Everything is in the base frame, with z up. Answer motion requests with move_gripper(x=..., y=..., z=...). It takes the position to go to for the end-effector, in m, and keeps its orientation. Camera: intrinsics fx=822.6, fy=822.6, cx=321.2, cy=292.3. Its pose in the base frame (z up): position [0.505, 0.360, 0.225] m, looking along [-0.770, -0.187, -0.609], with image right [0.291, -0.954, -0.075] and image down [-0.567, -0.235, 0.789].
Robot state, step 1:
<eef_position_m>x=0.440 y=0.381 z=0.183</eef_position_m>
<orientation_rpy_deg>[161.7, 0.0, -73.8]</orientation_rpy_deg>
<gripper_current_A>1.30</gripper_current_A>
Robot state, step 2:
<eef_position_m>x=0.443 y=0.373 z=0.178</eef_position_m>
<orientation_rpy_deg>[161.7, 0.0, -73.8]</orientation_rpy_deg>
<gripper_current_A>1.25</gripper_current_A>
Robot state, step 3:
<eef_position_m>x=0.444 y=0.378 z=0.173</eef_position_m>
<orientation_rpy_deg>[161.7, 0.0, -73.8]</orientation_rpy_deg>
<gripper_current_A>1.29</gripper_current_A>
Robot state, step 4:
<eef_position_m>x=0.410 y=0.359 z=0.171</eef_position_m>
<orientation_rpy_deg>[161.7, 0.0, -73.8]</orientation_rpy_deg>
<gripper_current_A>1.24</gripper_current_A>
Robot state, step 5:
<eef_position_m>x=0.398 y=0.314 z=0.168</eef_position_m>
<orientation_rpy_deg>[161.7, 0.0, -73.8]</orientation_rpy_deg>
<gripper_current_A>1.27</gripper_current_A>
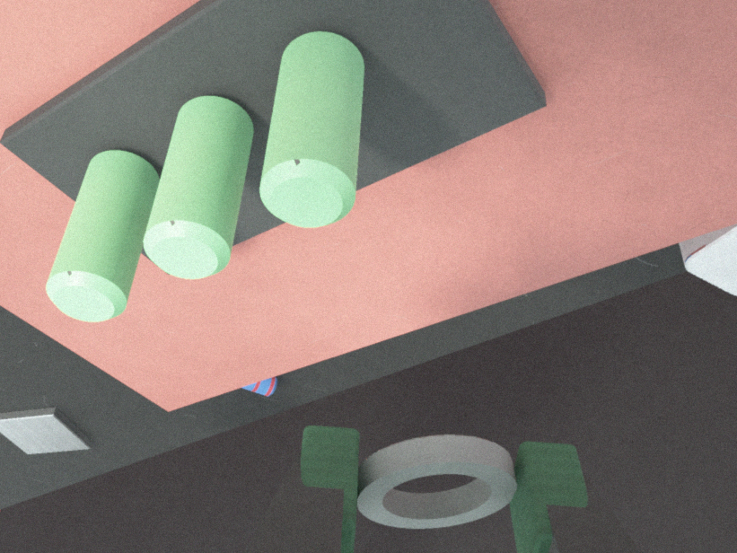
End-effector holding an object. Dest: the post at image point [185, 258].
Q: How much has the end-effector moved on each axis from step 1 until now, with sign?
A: x=-0.042 y=-0.067 z=-0.015

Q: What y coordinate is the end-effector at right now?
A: 0.314

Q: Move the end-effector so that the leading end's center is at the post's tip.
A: move_gripper(x=0.387, y=0.357, z=0.131)

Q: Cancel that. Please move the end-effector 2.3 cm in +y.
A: move_gripper(x=0.398, y=0.337, z=0.168)
